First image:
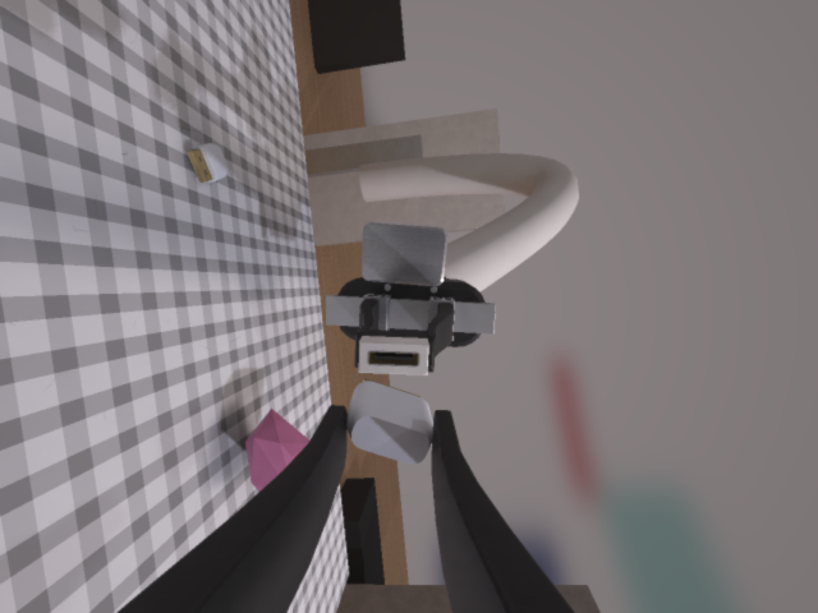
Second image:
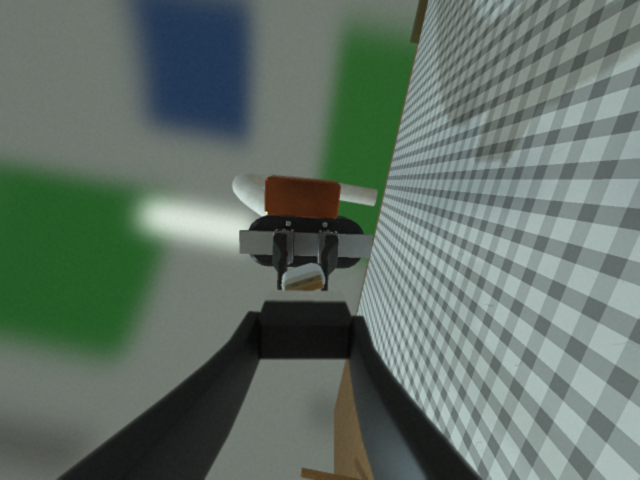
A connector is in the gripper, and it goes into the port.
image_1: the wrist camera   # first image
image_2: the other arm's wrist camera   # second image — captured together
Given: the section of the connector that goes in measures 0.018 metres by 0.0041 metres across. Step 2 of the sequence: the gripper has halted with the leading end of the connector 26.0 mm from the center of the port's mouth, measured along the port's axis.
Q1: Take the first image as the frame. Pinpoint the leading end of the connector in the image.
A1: [390, 392]
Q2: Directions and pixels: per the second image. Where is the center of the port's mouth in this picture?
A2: [304, 306]
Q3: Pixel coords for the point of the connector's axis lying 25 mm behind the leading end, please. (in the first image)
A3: [390, 435]
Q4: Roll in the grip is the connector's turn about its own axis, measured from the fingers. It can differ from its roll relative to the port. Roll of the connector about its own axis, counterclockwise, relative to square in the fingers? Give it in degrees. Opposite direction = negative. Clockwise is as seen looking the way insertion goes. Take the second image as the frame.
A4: -18
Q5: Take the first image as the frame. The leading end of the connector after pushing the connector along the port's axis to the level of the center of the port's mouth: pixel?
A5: [393, 366]
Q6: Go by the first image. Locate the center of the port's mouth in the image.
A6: [393, 358]
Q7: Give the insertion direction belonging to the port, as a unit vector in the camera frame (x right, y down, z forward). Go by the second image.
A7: [0.06, 0.16, -0.99]
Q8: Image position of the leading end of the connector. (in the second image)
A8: [304, 289]
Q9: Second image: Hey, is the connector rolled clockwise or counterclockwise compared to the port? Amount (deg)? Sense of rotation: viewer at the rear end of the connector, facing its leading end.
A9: clockwise, 18 degrees
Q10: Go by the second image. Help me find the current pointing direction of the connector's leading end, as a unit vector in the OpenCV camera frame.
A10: [0.10, 0.16, -0.98]
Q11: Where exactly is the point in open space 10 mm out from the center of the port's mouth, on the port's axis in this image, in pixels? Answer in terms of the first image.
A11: [392, 367]
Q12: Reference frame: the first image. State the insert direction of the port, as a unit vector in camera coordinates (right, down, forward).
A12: [-0.01, -0.14, 0.99]
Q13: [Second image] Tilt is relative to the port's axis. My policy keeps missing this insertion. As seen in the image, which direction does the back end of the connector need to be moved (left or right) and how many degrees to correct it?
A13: Right, 3 degrees
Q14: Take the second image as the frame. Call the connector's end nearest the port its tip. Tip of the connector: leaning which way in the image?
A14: Right
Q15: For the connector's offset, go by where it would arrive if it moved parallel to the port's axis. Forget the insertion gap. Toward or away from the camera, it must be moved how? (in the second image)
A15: Toward the camera
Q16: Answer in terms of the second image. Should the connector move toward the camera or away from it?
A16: toward
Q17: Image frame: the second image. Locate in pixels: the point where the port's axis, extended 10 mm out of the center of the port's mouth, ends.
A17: [304, 296]
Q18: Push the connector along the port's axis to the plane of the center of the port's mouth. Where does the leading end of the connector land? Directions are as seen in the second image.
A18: [304, 313]
